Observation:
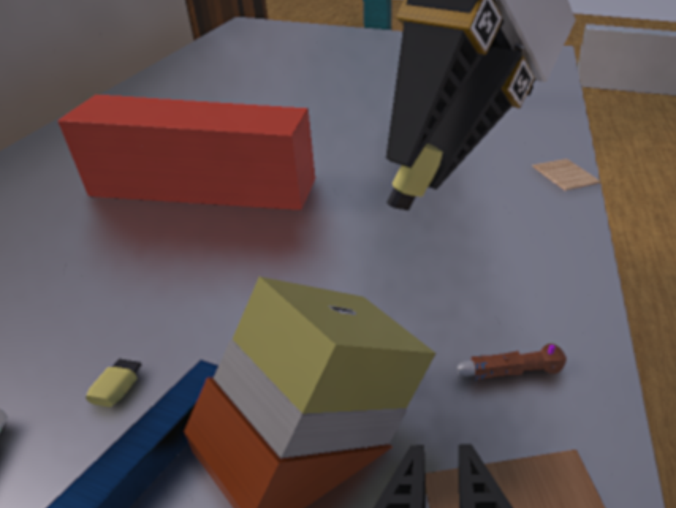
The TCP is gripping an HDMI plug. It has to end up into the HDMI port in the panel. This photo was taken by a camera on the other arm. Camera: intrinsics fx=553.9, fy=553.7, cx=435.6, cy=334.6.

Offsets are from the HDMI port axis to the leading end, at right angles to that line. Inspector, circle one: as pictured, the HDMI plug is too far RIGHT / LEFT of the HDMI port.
Right
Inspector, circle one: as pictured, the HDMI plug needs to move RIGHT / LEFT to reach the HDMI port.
Left
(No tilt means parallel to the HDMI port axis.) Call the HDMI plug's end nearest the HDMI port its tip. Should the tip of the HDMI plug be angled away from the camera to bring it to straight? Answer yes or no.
no
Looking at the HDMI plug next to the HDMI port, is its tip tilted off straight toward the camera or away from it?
Its tip is tilted off away from the camera.
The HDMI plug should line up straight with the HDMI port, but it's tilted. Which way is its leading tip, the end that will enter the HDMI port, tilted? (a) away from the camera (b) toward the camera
a
